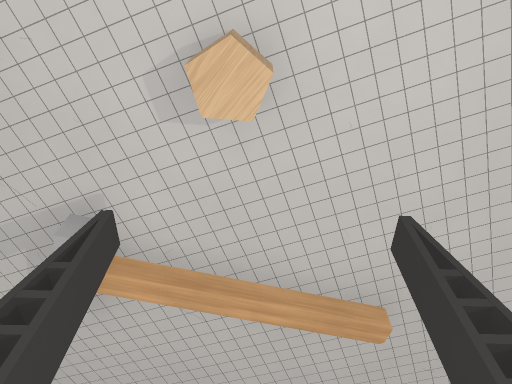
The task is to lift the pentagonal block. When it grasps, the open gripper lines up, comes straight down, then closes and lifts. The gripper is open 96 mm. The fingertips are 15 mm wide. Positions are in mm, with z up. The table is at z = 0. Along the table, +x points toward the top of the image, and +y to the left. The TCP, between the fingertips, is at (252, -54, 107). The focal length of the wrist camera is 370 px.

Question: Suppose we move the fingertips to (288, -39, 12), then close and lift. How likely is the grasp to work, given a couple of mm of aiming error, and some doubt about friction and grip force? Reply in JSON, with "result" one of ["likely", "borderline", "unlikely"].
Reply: {"result": "likely"}

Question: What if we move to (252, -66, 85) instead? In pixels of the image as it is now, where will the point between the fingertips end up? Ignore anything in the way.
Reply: (285, 196)

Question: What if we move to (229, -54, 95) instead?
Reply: (255, 259)

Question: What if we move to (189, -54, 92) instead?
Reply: (256, 320)

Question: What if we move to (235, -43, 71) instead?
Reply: (231, 213)
